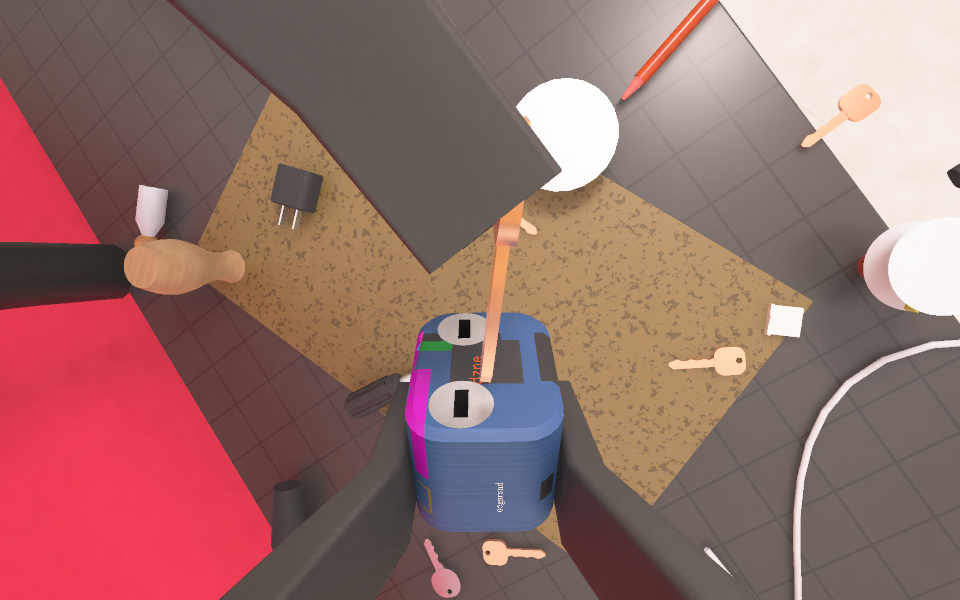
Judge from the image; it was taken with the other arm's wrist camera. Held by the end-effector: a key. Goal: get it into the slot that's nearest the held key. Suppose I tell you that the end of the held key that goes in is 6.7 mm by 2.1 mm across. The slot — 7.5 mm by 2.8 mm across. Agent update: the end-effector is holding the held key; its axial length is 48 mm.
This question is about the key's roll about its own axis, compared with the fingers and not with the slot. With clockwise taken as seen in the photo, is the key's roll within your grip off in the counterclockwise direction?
Yes

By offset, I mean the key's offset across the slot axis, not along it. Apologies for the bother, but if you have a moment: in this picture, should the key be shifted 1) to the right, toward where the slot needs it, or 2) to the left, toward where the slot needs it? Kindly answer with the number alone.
2

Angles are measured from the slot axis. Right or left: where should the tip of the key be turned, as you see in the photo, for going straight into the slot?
right

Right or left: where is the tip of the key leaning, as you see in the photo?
left

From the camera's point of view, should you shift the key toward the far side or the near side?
The near side

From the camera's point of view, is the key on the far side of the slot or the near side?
The far side

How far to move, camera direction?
2.1 mm toward the camera.

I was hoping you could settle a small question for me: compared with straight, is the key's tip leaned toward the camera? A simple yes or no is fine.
Yes
